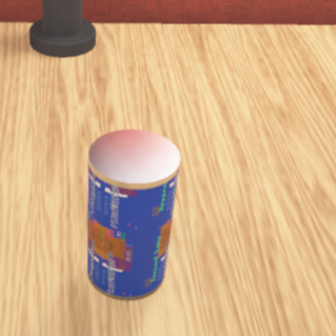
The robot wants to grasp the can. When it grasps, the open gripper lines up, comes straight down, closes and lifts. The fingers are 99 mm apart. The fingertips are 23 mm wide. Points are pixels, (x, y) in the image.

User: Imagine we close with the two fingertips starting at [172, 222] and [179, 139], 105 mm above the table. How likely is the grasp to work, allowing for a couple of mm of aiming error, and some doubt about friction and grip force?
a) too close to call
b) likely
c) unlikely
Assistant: a
